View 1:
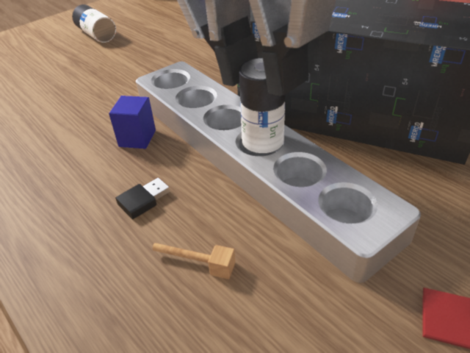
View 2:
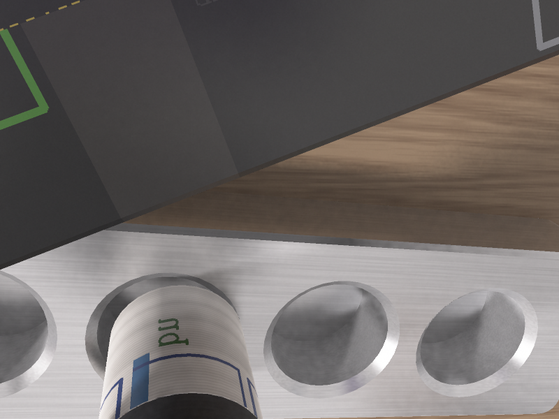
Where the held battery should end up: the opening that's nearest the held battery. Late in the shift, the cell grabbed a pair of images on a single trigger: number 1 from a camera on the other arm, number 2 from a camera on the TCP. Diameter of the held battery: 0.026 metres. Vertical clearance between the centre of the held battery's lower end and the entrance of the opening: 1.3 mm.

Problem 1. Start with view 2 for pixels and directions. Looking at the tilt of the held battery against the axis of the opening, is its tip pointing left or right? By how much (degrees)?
0 degrees

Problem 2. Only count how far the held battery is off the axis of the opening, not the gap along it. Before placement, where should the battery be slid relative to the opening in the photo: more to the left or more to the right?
It should be slid more to the left.

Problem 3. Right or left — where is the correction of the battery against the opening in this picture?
Left

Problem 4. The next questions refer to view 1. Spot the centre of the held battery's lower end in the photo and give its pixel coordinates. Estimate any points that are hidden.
(262, 140)

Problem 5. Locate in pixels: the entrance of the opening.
(259, 140)

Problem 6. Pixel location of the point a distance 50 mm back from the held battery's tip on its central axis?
(262, 68)

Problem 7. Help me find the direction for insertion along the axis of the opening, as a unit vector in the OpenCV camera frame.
[0.05, 0.74, 0.67]

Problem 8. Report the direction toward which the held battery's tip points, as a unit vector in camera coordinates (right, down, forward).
[0.05, 0.74, 0.67]

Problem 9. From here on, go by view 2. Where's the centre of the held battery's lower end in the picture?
(177, 340)

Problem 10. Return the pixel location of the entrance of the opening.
(165, 339)

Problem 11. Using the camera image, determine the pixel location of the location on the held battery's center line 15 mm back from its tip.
(180, 392)

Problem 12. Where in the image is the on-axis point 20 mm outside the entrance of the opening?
(166, 411)

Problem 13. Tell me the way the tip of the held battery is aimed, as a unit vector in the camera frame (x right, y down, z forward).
[-0.20, -0.39, 0.90]

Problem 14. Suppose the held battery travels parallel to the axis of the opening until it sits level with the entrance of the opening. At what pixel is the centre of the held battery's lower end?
(177, 336)

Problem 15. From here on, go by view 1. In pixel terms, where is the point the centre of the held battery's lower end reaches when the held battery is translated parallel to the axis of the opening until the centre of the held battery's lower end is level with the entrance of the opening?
(262, 142)
